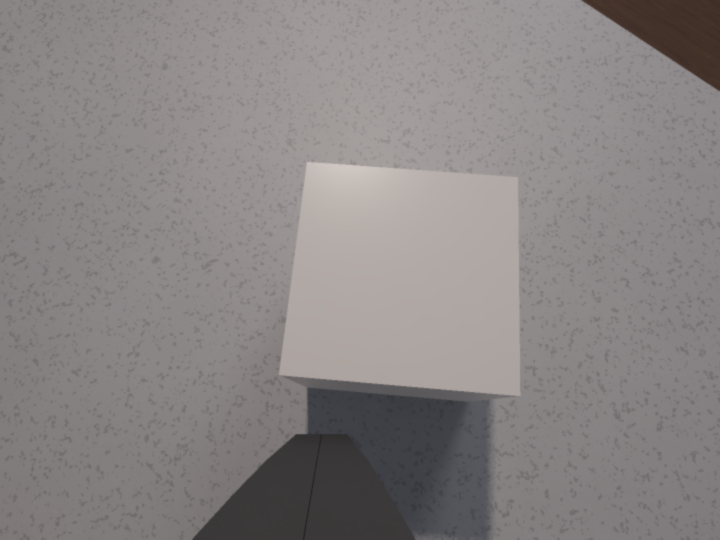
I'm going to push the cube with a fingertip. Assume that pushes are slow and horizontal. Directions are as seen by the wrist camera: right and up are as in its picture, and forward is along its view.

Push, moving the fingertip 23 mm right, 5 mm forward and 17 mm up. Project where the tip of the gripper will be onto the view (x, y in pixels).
[417, 369]

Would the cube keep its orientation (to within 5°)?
No.

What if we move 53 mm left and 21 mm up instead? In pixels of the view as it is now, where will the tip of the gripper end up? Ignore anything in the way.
[98, 356]

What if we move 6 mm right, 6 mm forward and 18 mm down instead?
[349, 506]

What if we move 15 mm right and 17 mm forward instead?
[380, 422]

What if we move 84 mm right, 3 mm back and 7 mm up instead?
[683, 419]

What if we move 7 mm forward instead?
[324, 434]
